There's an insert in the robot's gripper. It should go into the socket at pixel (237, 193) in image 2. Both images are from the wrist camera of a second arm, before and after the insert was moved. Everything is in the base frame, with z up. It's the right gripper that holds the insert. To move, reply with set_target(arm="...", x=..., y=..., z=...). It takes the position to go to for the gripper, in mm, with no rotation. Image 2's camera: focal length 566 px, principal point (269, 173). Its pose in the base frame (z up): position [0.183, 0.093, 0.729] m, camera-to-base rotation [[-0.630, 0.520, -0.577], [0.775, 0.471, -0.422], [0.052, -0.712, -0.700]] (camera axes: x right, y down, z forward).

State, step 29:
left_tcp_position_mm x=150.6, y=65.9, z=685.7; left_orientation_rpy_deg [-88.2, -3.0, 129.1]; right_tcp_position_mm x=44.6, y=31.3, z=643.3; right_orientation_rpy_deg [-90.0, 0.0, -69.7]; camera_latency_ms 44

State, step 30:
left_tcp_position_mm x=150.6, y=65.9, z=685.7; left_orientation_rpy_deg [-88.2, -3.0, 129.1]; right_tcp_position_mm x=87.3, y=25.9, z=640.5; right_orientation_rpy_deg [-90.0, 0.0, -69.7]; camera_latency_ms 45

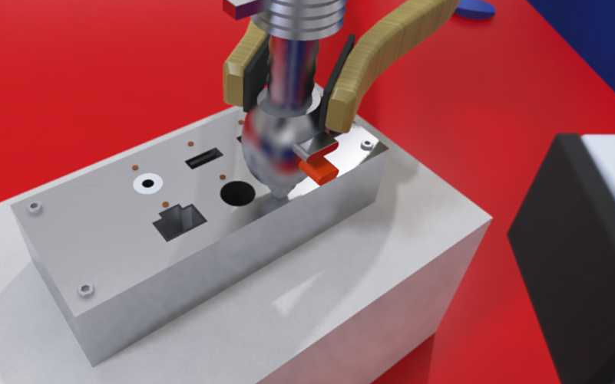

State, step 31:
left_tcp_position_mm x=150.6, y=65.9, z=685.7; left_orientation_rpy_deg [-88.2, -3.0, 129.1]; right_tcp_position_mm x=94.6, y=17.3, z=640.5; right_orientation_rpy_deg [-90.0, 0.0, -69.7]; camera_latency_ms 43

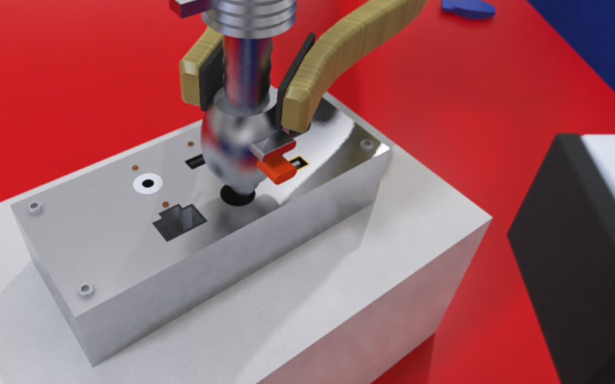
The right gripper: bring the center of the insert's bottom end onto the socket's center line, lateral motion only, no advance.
set_target(arm="right", x=95.9, y=16.1, z=640.5)
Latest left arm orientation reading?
[-88.2, -3.0, 129.1]
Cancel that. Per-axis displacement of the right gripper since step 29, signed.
x=50.0, y=-14.0, z=-2.8
